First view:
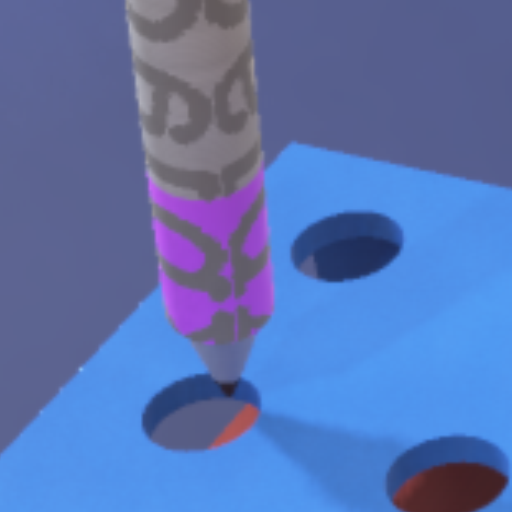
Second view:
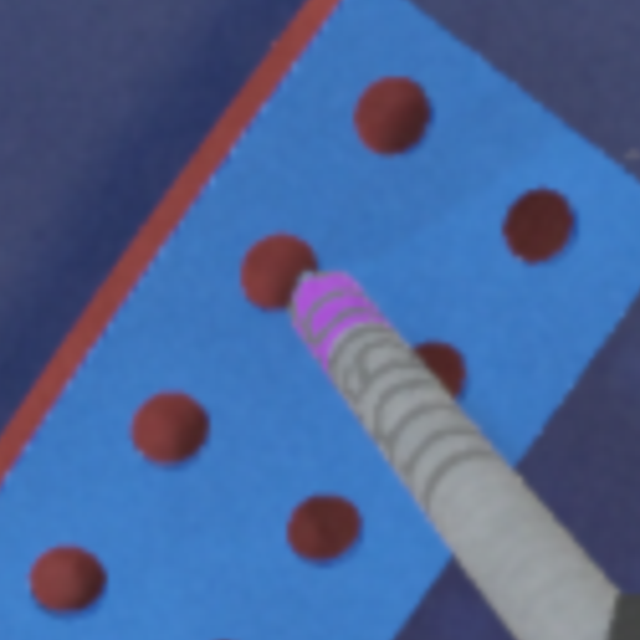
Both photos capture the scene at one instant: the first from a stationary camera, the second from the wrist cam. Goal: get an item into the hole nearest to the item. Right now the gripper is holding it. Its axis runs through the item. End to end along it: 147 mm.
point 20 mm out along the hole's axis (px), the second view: (298, 299)
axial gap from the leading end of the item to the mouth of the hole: 2 mm
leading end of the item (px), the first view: (229, 392)
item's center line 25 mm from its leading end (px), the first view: (212, 232)
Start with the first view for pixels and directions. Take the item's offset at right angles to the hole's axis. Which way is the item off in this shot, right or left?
It's off to the right.
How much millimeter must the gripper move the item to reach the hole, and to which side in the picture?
3 mm to the left
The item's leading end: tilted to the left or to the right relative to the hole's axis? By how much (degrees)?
left, 5°
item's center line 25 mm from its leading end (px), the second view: (346, 332)
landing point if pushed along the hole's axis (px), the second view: (301, 273)
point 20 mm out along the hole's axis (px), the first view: (163, 269)
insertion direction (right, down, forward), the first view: [0.15, 0.75, 0.64]
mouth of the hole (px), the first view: (201, 411)
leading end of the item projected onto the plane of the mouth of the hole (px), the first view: (232, 405)
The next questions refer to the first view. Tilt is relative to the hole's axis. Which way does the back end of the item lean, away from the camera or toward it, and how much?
Toward the camera, 10 degrees.
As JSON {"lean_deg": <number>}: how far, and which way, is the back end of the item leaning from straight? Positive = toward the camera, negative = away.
{"lean_deg": 10}
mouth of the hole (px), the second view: (280, 274)
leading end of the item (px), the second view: (303, 275)
